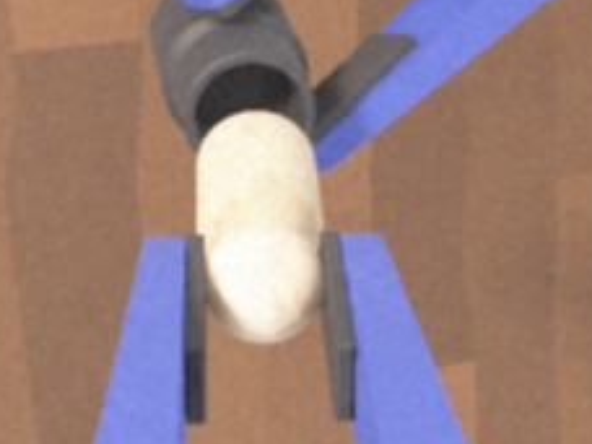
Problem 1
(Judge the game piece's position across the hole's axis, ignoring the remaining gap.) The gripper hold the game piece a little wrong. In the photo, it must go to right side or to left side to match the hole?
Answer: Right side

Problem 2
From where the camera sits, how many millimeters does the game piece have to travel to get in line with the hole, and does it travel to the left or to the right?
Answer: 1.6 mm, to the right

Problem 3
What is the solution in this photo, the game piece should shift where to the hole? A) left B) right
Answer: B

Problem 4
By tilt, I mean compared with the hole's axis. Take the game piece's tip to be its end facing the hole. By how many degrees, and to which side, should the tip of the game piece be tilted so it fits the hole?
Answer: 7° to the left

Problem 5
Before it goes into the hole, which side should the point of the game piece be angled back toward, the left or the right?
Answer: It should be angled back toward the left.

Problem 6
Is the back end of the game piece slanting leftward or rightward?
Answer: It slants leftward.

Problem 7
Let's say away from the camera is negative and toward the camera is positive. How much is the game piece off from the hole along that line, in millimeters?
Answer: -1.6 mm

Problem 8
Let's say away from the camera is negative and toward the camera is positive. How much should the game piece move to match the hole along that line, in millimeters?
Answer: +1.6 mm

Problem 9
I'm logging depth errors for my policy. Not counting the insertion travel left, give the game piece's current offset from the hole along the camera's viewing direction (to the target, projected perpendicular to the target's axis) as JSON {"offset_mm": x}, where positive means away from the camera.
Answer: {"offset_mm": 1.6}
